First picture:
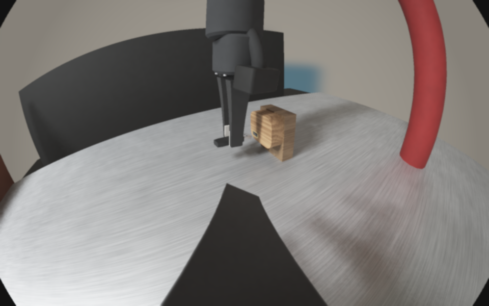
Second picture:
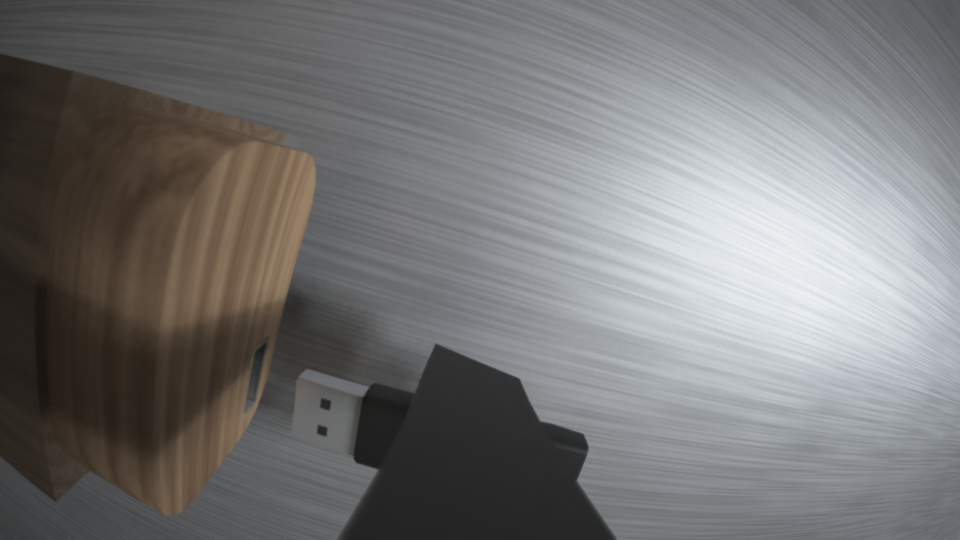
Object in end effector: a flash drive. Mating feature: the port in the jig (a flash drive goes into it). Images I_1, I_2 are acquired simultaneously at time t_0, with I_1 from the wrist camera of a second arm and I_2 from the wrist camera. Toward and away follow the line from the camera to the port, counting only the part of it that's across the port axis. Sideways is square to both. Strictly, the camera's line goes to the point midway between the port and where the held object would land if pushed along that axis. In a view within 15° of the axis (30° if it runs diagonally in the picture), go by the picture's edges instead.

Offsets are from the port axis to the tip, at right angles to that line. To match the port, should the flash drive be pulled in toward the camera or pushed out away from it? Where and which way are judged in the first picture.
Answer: Pulled in

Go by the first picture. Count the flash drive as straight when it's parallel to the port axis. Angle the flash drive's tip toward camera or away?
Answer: toward

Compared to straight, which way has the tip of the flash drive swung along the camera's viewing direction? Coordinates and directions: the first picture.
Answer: Away from the camera
